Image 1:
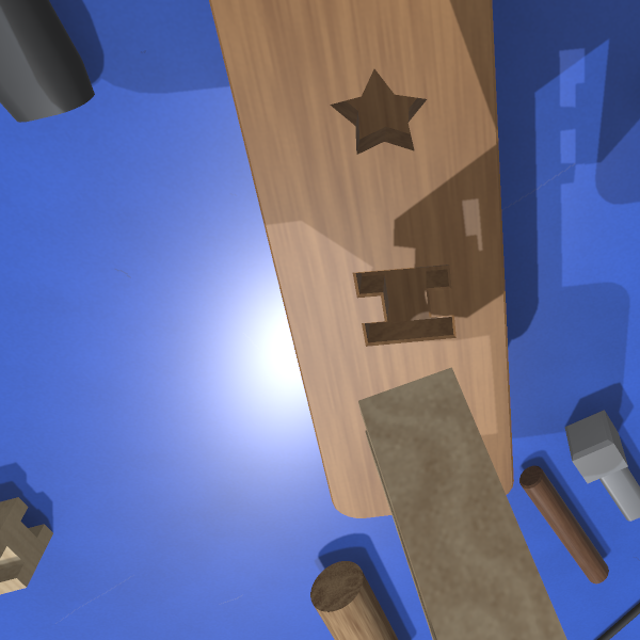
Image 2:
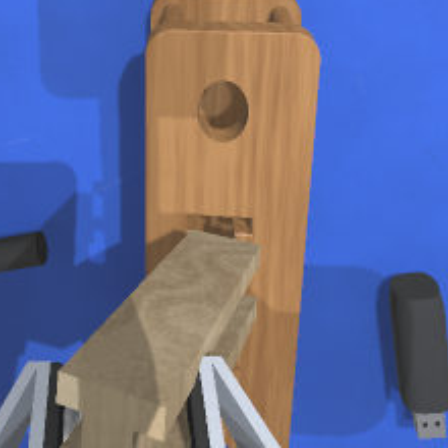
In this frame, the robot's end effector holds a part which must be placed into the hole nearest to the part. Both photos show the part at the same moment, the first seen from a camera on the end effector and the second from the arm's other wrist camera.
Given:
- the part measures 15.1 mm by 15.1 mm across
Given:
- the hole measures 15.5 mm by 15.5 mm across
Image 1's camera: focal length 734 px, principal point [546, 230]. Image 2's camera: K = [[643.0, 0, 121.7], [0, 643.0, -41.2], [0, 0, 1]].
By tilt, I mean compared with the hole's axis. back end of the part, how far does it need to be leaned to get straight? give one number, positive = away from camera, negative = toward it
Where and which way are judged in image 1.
-19°

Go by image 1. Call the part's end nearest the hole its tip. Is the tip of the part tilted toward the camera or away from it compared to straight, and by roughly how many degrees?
Toward the camera, 19°

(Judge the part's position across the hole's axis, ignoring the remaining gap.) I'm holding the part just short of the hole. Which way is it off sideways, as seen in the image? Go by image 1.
Right.

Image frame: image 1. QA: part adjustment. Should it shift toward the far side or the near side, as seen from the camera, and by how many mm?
Near side, 7.1 mm

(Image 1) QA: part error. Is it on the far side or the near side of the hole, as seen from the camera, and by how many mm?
Far side, 7.1 mm

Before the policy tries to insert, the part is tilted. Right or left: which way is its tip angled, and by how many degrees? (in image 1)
Left, 20 degrees

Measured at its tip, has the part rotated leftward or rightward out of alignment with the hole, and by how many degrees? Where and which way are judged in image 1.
Leftward, 20°
